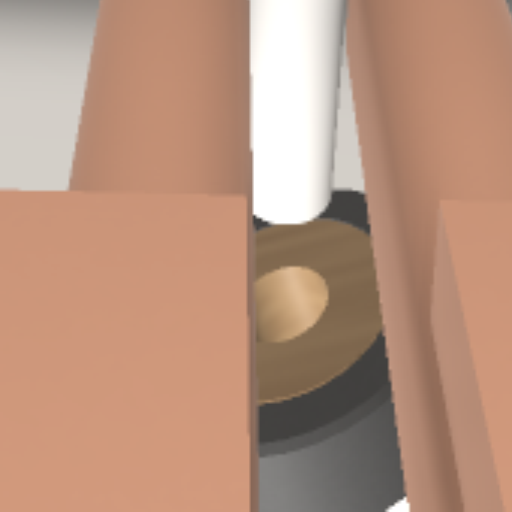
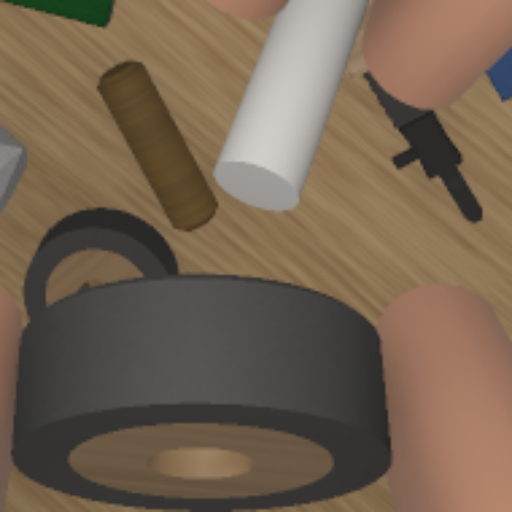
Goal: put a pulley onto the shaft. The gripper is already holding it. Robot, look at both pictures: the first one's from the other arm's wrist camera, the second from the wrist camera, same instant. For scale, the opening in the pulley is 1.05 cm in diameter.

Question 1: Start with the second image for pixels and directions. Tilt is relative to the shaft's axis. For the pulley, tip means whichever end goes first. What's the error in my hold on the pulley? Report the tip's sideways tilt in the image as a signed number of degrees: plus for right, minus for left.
-20°
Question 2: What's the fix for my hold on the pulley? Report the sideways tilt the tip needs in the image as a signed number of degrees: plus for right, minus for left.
20°
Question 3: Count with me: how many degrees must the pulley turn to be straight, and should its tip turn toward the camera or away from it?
3 degrees, toward the camera.
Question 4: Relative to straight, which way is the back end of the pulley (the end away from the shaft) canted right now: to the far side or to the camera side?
Camera side
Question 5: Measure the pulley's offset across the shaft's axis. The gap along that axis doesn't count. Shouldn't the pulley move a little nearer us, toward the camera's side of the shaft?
Yes
